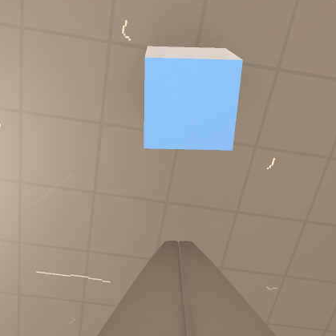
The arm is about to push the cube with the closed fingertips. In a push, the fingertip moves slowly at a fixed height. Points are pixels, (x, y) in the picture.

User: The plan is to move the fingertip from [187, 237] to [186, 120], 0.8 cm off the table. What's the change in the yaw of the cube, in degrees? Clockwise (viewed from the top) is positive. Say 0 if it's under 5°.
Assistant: 0
